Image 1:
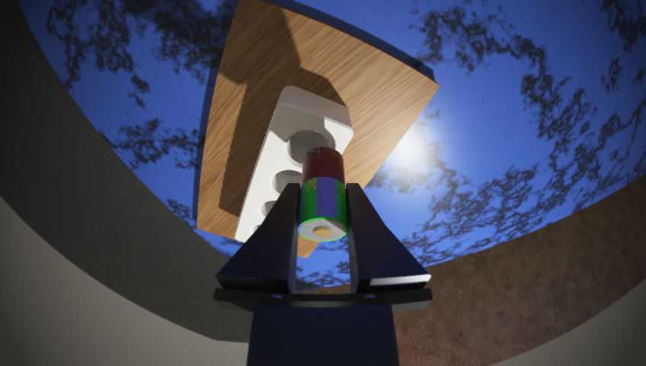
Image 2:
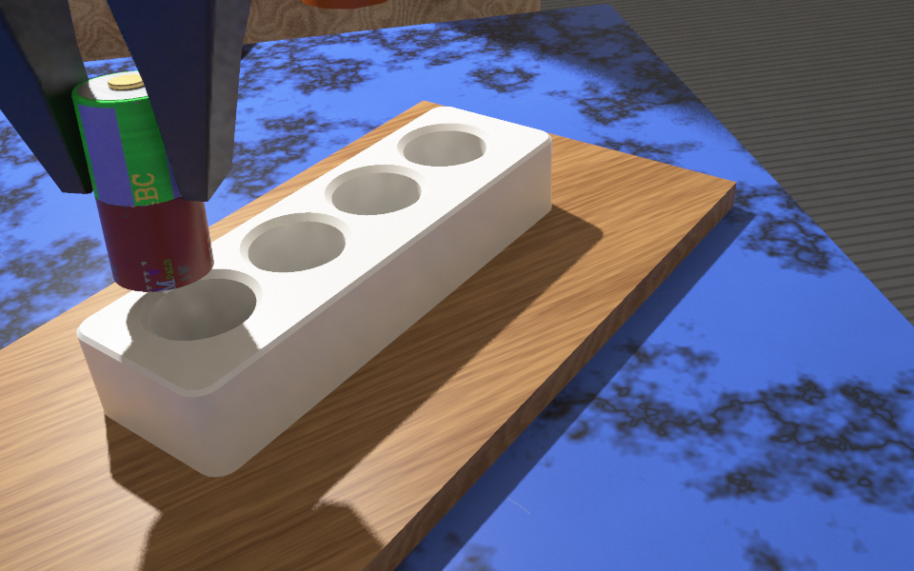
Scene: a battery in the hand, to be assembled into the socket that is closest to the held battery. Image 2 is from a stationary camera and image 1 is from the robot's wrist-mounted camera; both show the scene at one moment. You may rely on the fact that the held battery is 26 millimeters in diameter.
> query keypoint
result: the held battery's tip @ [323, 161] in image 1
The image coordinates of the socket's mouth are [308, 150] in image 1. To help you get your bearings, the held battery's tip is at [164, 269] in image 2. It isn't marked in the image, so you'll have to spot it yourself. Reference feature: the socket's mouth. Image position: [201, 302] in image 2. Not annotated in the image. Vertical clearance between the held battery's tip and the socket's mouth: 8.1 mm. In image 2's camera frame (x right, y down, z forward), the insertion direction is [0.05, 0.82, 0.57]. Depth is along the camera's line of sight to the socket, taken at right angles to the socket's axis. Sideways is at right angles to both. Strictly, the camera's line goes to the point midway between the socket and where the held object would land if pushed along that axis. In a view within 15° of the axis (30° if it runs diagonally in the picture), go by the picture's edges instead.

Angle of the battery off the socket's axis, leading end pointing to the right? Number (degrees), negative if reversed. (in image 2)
-3.7
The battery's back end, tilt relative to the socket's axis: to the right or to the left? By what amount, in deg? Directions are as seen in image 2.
3.7° right
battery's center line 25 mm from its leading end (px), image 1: [323, 192]
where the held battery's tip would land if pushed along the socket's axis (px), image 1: [323, 153]
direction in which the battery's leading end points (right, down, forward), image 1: [0.00, -0.77, 0.63]
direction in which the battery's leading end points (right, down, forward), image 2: [0.03, 0.88, 0.48]
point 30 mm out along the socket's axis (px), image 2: [176, 205]
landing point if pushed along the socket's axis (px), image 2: [171, 294]
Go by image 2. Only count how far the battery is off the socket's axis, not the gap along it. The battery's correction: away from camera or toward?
Toward the camera.
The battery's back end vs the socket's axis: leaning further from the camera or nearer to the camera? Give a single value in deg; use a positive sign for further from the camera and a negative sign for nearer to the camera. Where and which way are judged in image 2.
5.3
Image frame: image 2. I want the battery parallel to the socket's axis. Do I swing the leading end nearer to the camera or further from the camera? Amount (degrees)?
5.3° further
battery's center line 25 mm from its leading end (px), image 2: [147, 181]
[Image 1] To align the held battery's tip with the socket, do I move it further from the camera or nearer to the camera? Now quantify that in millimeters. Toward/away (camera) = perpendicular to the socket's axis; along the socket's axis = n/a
2.1 mm nearer
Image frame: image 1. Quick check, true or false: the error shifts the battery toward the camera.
False
